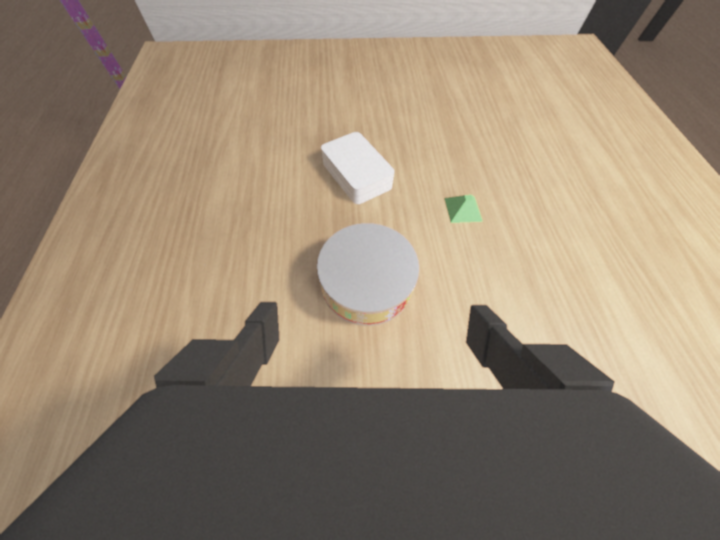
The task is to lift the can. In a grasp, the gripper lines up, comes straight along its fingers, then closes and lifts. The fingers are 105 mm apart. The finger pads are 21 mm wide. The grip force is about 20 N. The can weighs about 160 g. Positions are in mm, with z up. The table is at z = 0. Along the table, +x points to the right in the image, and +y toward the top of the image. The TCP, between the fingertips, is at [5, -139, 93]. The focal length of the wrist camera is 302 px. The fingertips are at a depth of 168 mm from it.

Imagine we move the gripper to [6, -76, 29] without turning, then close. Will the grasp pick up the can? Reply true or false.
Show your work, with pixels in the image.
Open fingertips: [305, 275] and [430, 277]
Their height above the table: 29 mm
Way in: clear.
The fingers overlap it by 20 mm from their tips.
Width at the pads: 84 mm
Once gripped, the pads press on it head-on.
Weight: about 160 g
Center of mass: [367, 273]
The pads can hold that.
Answer: true

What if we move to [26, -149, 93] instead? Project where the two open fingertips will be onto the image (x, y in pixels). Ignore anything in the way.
[314, 340] and [507, 343]

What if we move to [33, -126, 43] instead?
[334, 328] and [479, 330]

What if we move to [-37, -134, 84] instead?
[210, 319] and [390, 321]

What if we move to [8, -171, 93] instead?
[275, 382] and [483, 385]

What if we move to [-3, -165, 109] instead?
[245, 363] and [469, 366]

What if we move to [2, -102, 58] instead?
[292, 288] and [438, 290]

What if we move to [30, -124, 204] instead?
[287, 122] and [691, 131]

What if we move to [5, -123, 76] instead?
[288, 306] and [454, 308]
